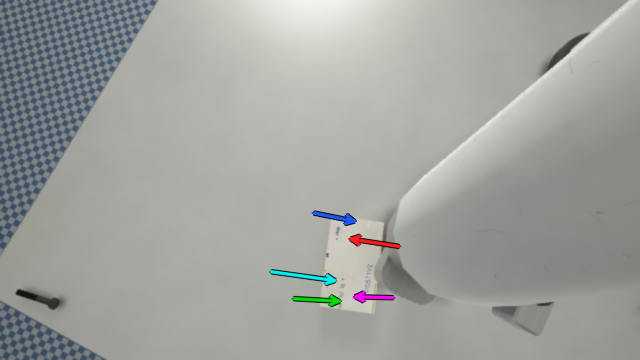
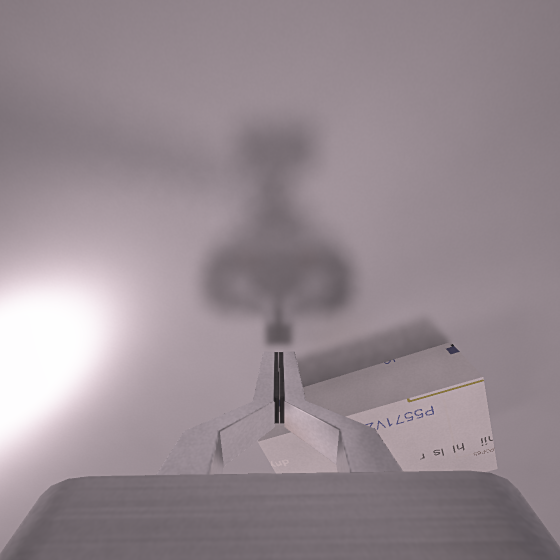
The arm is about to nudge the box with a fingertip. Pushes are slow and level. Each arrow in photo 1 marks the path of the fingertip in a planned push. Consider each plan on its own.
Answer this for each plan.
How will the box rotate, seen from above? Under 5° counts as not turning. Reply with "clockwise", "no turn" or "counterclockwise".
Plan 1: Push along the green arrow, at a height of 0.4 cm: counterclockwise
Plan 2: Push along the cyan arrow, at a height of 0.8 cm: counterclockwise
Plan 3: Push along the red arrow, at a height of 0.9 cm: counterclockwise
